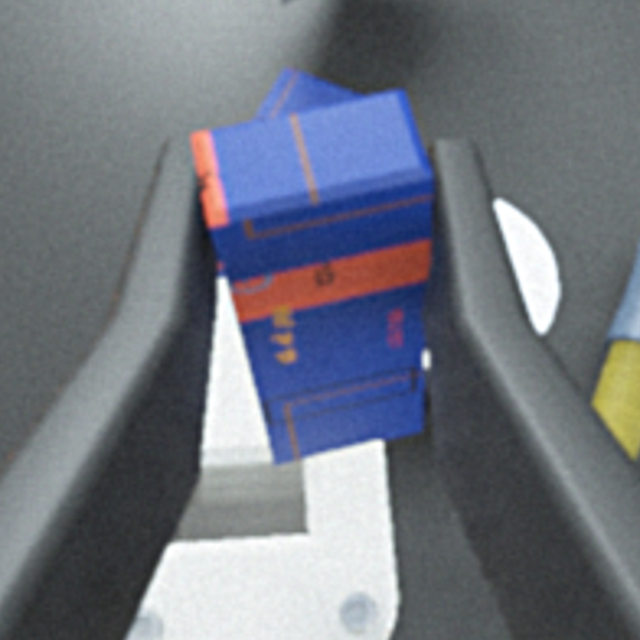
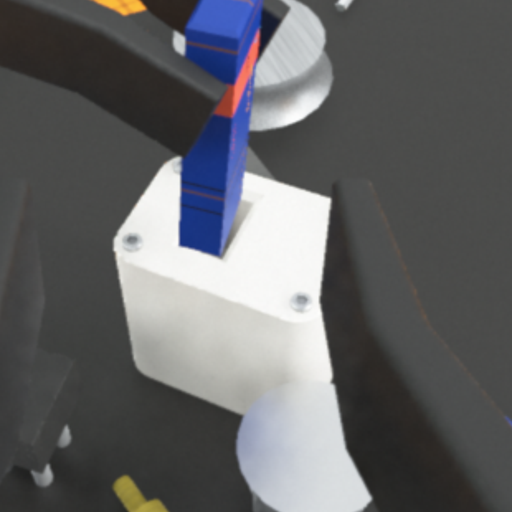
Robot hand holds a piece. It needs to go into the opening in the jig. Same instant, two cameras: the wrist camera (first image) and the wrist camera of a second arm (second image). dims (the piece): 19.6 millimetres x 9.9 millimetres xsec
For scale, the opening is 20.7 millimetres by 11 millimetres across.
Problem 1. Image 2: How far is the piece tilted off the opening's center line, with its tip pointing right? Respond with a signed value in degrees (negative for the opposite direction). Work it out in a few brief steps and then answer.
Tip at (210, 222)
50 mm back along its center line: (222, 52)
If it were straight, that would be at (202, 56)
The difference has a component of 20.9 px right
At about 5.19 px/mm, that's 20.9 / 5.19 = 4.0 mm
Its top leans asin(4.0 / 50) = 5° that way, so its tip points left
Answer: -5

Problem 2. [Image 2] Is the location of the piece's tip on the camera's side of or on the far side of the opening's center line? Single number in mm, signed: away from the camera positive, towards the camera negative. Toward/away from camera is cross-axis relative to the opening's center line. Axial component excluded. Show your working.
Image 2: tip at (210, 222), opening at (219, 219)
Image 1: tip at (339, 415), opening at (234, 497)
Let g be the gap along the axis, d the offset away from image 2's camera, and s the offset to the right in image 2
s ≈ -2.1 mm
In image 2 it looks -0.8 mm out along the axis: 0.64 g + 0.76 d + 0.01 s = -0.8
In image 1 it looks 15.9 mm across the axis (right is positive): -0.97 d - 0.25 s = 15.9
Solving: g = 17.6 mm, d = -15.9 mm
Answer: -15.9

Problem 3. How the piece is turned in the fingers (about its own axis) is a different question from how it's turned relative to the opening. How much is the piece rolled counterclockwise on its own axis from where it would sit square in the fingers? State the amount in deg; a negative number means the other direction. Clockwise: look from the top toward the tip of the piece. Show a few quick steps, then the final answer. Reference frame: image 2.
Across its tip, its midline runs from (193, 218) to (227, 227)
Square in the fingers, that would run from (195, 216) to (226, 229)
So it's rolled about 13° counterclockwise
Answer: 13

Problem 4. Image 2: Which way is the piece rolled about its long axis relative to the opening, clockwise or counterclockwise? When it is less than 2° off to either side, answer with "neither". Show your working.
Across its tip, its midline runs from (193, 218) to (227, 227)
Matched to the opening, that would run from (194, 216) to (226, 229)
So it's rolled about 9° counterclockwise
Answer: Counterclockwise

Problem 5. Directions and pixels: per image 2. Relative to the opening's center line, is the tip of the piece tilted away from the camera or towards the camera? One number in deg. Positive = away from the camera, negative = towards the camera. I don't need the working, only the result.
-1

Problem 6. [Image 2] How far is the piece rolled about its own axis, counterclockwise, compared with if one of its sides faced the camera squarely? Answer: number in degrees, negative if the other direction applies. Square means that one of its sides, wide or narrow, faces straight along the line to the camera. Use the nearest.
-13
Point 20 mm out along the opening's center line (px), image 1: (224, 457)
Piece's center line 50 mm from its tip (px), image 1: (317, 223)
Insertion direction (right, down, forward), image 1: [0.00, 0.52, 0.86]
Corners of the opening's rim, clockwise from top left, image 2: (216, 185), (254, 197), (221, 255), (182, 241)
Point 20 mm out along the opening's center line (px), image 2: (216, 166)
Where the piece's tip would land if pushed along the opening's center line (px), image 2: (213, 268)
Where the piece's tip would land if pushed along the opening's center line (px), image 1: (337, 454)

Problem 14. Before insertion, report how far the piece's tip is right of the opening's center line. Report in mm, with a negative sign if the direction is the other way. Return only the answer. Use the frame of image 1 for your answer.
15.3

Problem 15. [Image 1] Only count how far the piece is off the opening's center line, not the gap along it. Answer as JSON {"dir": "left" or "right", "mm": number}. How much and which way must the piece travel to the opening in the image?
{"dir": "left", "mm": 15.3}
